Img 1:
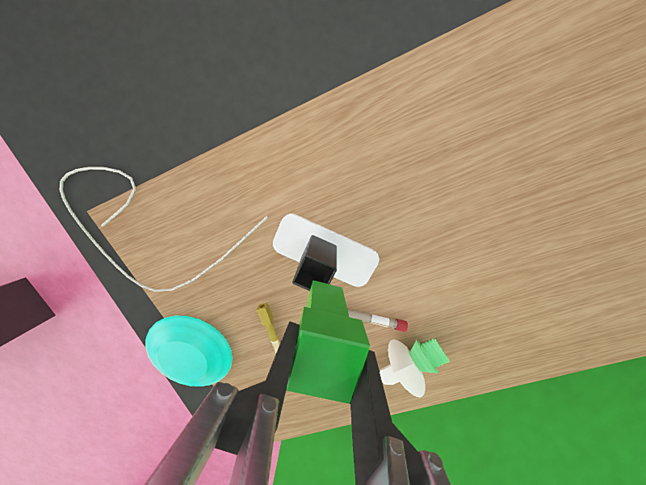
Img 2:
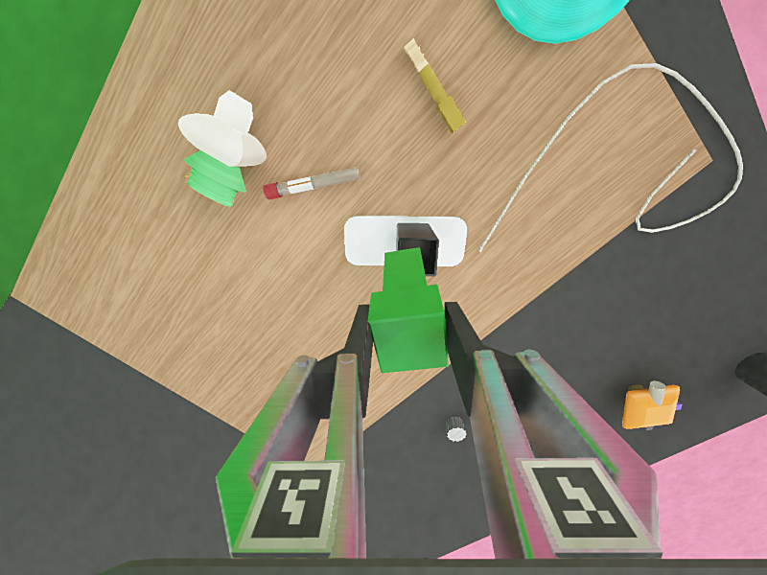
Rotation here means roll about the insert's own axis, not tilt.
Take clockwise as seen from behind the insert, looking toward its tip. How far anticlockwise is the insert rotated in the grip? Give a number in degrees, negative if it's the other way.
+7
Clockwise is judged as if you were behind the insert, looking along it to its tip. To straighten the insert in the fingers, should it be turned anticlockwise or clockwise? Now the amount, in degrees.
Clockwise, 7°
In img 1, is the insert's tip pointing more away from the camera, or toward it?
Away
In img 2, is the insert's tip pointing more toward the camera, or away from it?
Away
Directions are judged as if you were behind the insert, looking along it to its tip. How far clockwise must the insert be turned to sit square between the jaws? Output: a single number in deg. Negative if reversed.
+7
